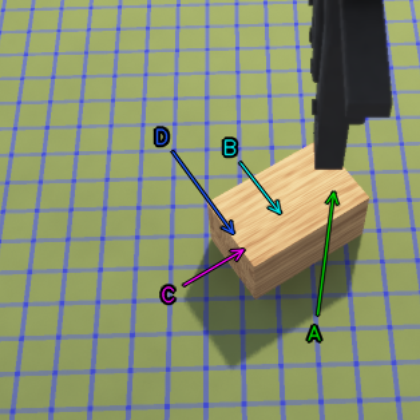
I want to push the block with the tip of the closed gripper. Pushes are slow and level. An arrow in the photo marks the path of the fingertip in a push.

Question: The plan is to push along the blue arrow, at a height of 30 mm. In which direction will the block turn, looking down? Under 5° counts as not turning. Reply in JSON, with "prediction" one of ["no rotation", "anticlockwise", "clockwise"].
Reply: {"prediction": "anticlockwise"}
